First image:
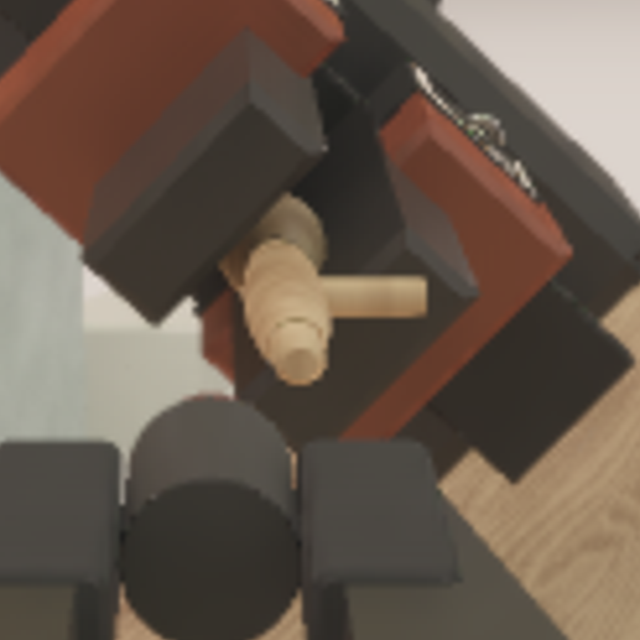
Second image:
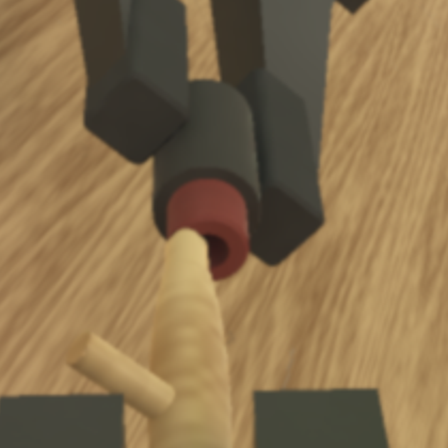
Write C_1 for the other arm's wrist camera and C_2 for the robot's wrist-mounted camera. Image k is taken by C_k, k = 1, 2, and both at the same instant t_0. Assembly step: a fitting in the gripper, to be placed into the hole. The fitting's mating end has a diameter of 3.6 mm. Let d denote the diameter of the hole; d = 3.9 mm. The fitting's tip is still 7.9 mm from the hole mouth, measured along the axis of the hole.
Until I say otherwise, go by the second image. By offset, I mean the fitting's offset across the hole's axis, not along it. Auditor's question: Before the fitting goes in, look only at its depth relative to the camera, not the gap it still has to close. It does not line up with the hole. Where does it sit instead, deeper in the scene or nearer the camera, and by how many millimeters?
Nearer the camera, 6.9 mm
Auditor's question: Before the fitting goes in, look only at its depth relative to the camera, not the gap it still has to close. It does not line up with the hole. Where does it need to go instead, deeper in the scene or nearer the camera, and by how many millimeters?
Deeper in the scene, 6.9 mm
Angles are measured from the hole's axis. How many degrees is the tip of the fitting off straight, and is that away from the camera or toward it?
2°, toward the camera
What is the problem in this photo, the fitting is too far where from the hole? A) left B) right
A
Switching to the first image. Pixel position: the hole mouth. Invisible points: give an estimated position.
(210, 446)
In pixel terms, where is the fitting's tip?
(300, 364)
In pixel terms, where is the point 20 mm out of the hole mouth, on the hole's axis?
(210, 368)
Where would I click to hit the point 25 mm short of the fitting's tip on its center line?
(282, 290)
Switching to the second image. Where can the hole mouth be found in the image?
(208, 251)
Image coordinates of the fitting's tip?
(185, 240)
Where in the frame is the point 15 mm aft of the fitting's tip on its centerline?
(188, 357)
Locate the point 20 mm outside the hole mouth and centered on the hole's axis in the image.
(215, 394)
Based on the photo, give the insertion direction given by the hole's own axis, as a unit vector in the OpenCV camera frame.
[0.00, -0.43, 0.90]
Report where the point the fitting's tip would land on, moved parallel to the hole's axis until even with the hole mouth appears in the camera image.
(184, 190)
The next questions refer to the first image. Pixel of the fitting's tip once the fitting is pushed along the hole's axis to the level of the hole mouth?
(304, 395)
